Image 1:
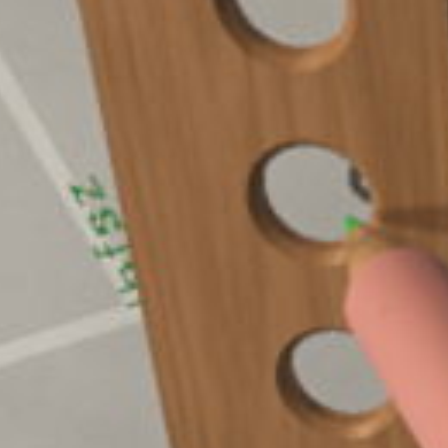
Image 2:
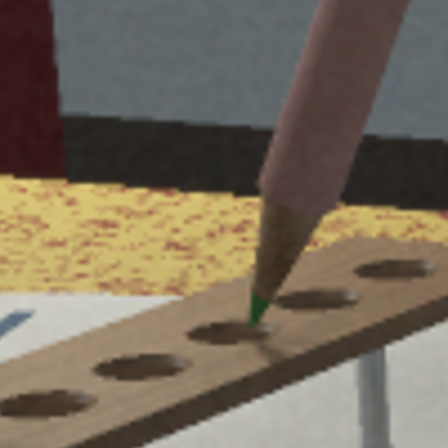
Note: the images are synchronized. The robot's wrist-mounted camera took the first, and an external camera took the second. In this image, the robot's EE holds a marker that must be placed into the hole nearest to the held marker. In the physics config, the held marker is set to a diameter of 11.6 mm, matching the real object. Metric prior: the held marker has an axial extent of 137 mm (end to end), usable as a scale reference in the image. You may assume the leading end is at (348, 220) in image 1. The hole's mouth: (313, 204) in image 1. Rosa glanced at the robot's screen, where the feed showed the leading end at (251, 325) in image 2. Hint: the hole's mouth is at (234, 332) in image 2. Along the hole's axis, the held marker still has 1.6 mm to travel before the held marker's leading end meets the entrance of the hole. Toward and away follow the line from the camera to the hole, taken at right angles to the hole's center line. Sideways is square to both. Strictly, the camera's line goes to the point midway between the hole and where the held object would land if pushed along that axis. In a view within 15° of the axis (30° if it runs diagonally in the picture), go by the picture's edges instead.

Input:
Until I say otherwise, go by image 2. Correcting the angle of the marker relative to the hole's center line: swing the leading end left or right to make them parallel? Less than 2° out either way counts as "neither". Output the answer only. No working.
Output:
right

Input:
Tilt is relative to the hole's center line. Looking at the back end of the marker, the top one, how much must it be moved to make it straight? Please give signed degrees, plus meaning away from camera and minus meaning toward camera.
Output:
+15°

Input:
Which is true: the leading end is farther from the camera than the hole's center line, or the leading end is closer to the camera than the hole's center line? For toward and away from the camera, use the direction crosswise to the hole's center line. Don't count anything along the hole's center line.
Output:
closer

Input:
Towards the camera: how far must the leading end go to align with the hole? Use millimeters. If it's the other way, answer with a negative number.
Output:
-3.2
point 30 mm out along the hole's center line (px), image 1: (249, 335)
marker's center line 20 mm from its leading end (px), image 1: (398, 295)
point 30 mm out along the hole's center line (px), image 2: (220, 128)
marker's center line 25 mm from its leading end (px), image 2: (303, 176)
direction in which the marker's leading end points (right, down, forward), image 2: [-0.34, 0.82, 0.45]
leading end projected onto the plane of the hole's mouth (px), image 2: (252, 336)
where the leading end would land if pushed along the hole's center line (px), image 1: (351, 214)
